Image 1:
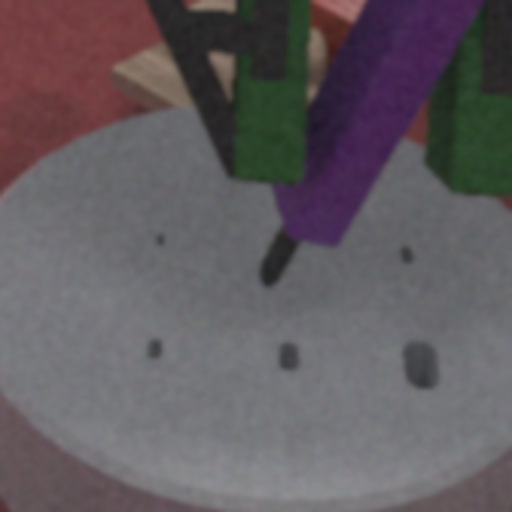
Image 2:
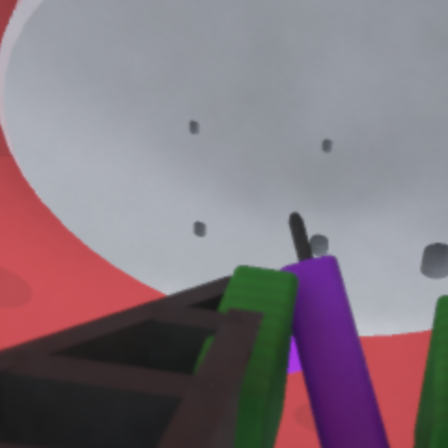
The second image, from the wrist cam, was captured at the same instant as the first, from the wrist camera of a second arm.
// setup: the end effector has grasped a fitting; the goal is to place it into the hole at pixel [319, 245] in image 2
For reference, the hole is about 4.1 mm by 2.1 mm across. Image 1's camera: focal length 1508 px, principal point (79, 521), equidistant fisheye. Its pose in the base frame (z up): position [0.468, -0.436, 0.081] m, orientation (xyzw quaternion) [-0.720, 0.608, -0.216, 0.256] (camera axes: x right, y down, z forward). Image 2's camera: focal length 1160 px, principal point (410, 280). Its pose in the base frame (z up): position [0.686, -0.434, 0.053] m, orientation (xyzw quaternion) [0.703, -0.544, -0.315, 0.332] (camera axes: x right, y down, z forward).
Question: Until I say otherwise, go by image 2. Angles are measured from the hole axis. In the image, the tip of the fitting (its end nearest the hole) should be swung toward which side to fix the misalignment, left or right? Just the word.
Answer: right

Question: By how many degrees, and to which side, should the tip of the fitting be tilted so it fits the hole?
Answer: 19° to the right

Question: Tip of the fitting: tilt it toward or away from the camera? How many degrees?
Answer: Toward, 4°

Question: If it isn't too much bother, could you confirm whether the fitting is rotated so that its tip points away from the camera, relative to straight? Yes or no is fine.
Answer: Yes

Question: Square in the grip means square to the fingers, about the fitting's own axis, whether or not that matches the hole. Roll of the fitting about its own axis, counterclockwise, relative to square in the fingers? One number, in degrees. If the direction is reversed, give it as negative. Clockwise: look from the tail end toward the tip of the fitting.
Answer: 11

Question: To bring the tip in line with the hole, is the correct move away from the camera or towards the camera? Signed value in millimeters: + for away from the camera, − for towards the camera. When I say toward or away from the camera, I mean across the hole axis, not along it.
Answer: 7.9

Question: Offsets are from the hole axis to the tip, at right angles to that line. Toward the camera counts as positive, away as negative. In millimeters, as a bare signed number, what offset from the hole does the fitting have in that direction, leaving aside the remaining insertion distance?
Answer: 7.9

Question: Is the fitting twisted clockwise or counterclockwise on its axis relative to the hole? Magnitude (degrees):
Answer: counterclockwise, 11°

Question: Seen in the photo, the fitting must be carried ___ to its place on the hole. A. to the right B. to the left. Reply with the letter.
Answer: A

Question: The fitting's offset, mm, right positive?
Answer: -3.1 mm

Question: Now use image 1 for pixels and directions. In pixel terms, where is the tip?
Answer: (265, 280)

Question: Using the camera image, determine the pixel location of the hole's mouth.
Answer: (289, 356)

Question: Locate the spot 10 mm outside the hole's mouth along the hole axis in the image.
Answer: (299, 283)

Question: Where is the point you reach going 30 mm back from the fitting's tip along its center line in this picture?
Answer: (394, 50)

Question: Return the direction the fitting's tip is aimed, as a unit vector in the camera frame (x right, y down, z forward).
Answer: [-0.33, 0.62, 0.71]

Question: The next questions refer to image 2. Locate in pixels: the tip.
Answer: (295, 219)

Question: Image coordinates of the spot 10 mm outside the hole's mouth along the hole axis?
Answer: (307, 317)

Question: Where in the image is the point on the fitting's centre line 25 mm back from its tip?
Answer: (346, 416)

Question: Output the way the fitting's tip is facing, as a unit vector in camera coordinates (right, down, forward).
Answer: [-0.25, -0.78, 0.57]

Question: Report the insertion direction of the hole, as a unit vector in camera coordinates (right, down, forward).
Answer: [0.08, -0.81, 0.58]

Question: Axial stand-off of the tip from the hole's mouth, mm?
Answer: 3.0 mm

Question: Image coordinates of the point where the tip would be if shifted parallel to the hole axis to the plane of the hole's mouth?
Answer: (299, 197)

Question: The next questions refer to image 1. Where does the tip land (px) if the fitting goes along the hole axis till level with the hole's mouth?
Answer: (262, 301)
